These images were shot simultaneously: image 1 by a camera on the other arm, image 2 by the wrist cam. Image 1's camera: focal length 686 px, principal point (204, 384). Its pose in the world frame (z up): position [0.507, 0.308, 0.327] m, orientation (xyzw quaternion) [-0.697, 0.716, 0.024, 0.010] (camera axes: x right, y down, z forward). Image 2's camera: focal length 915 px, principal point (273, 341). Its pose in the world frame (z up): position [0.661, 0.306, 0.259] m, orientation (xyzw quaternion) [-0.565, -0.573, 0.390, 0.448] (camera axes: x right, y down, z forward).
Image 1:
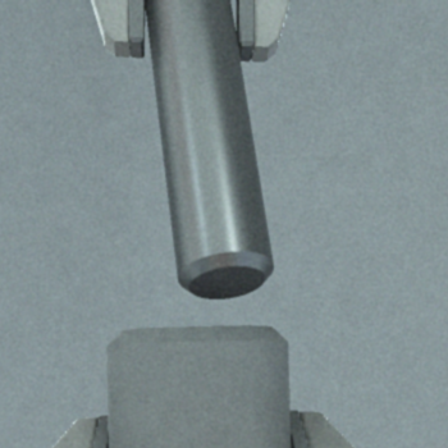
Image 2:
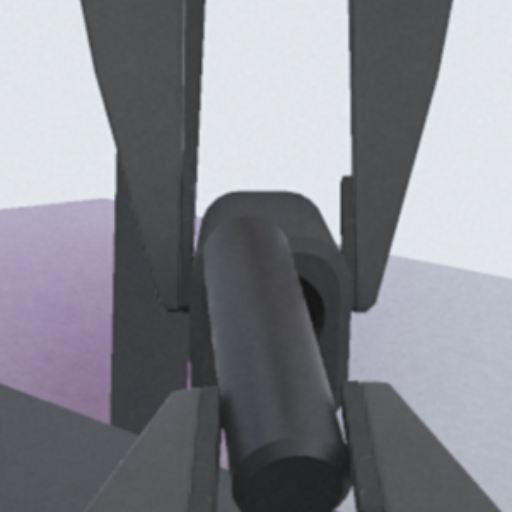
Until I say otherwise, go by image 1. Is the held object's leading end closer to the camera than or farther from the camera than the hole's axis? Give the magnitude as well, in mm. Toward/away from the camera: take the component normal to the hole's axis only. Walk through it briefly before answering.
Image 1: tip at (227, 283), hole at (189, 331)
Image 2: tip at (245, 251), hole at (278, 317)
Let g be the gap along the axis, d the offset away from image 1's camera, and s the offset to the right in image 1
s ≈ 5.8 mm
In image 1 it looks 6.6 mm out along the axis: 1.0 g - 0.07 d = 6.6
In image 2 it looks -11.0 mm out along the axis: 0.29 g + 0.94 d - 0.17 s = -11.0
Solving: g = 5.7 mm, d = -12.4 mm
Answer: 12.4 mm closer
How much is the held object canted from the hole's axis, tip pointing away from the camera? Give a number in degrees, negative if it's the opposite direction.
-17
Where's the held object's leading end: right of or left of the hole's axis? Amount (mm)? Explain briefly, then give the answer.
Tip at (227, 283), hole at (189, 331)
Gap along the axis ≈ 5.8 mm
Pushed straight in, it lands at (228, 324)
Its miss has a component of 39.2 px right
Scale that way ≈ 6.71 px/mm
Offset = 39.2 / 6.71 = 5.8 mm
Answer: 5.8 mm right
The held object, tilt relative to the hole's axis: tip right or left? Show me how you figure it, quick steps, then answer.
Tip at (227, 283)
30 mm back along its center line: (201, 103)
If it were straight, that would be at (221, 68)
The difference has a component of 19.7 px left
At about 6.86 px/mm, that's 19.7 / 6.86 = 2.9 mm
Its back end leans asin(2.9 / 30) = 6° that way, so its tip points right
Answer: right
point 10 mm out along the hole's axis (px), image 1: (187, 268)
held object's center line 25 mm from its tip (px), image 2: (263, 341)
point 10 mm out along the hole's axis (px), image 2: (281, 335)
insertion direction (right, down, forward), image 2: [-0.04, -0.31, 0.95]
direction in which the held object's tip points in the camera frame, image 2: [-0.12, -0.57, 0.81]
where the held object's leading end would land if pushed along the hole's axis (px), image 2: (245, 243)
